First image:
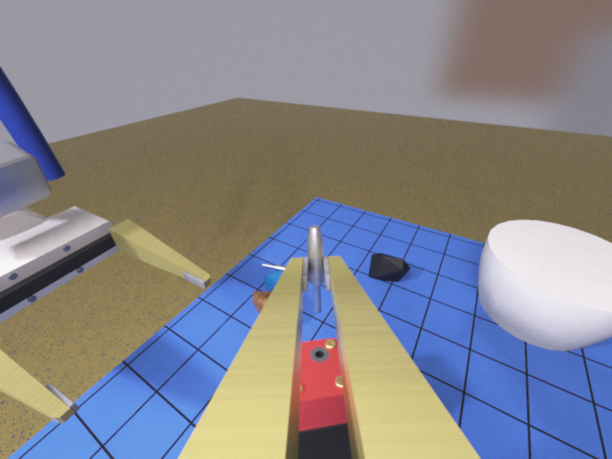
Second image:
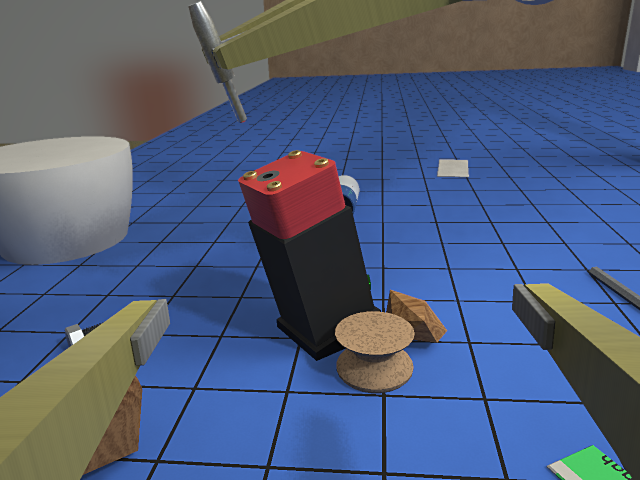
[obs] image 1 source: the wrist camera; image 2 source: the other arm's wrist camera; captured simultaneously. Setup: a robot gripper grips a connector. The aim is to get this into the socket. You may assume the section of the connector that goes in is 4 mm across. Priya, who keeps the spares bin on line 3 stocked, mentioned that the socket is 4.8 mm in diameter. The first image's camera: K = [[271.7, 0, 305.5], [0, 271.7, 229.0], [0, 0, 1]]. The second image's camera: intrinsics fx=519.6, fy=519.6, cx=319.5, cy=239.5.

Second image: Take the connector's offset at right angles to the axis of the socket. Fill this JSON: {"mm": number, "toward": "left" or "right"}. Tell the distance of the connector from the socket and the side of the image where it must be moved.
{"mm": 3.2, "toward": "right"}

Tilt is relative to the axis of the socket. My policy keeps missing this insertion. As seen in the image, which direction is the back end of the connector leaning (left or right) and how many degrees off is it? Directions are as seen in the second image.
Left, 5 degrees

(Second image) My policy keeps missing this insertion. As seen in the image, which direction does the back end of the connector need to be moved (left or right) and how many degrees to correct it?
Right, 5 degrees

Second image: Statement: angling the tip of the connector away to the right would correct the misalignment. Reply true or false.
false
